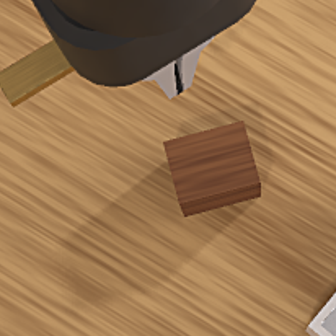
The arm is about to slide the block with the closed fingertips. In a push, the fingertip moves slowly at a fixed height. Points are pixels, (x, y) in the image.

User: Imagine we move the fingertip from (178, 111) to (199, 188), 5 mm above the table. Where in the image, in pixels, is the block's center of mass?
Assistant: (213, 170)

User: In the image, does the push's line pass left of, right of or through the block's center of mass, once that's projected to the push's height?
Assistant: Left of it

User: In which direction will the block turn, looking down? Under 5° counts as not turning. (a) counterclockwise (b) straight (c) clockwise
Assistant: a
